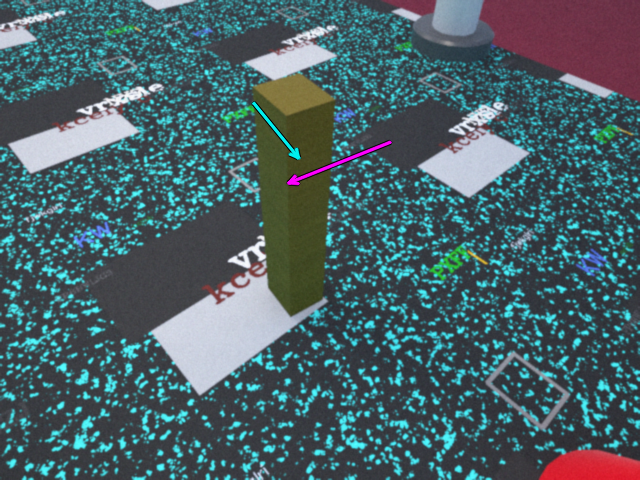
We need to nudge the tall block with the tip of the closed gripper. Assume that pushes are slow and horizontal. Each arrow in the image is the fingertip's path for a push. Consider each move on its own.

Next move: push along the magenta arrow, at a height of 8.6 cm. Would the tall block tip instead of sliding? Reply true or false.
true

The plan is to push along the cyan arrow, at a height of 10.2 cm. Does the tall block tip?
Yes.
